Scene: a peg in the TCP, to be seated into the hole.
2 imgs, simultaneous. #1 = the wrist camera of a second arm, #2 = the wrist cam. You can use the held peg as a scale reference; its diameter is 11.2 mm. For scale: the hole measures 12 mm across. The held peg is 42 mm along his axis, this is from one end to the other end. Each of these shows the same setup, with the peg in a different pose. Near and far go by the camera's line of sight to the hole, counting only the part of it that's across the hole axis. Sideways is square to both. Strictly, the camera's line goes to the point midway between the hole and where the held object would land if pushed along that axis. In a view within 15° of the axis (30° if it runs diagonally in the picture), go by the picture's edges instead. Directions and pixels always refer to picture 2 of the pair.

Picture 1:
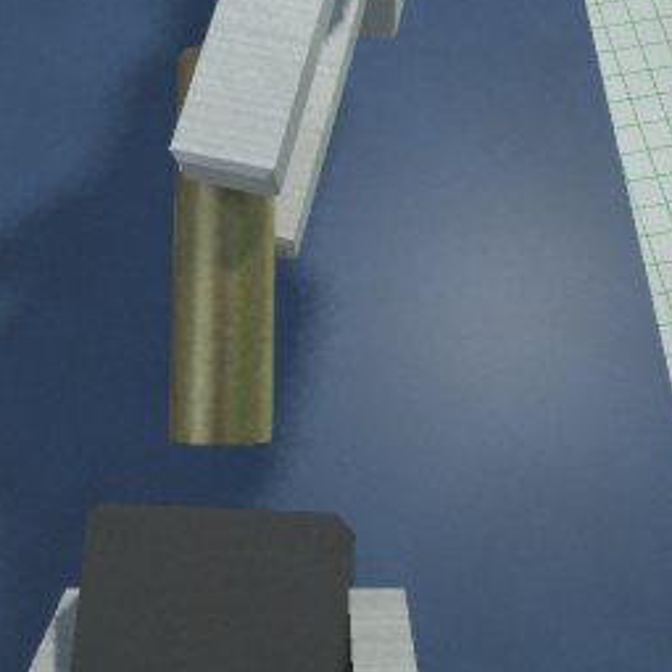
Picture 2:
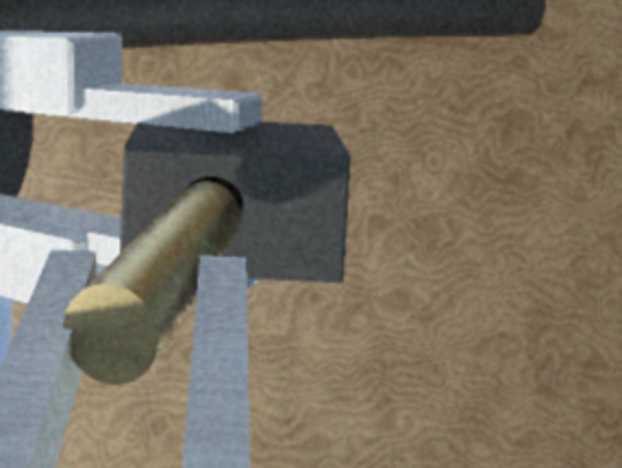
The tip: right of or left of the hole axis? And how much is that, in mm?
0.6 mm left
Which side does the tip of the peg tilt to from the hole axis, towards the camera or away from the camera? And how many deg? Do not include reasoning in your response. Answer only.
0°
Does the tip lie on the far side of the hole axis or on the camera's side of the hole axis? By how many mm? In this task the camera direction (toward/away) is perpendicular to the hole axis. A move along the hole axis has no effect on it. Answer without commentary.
1.7 mm to the camera's side
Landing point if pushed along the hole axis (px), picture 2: [208, 199]

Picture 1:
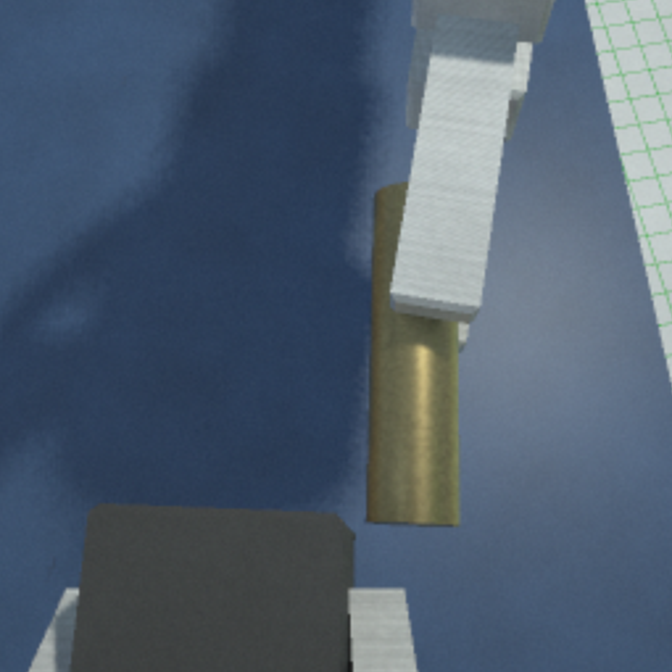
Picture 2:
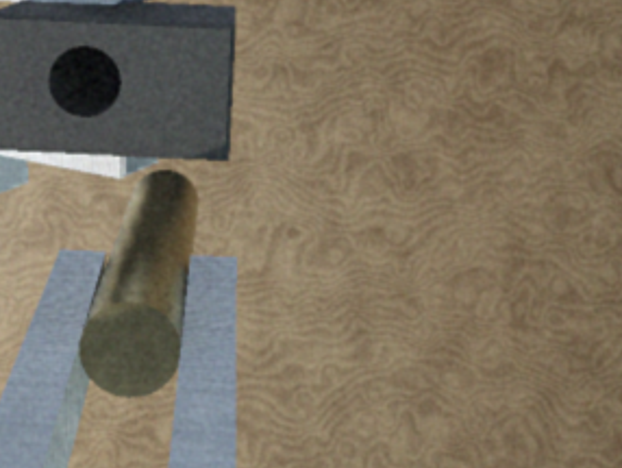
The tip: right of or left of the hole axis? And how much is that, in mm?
20.4 mm right
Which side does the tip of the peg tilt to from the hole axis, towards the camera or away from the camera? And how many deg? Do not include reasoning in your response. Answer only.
0°
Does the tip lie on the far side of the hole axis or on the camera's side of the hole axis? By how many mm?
12.8 mm to the far side
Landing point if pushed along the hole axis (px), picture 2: [165, 201]
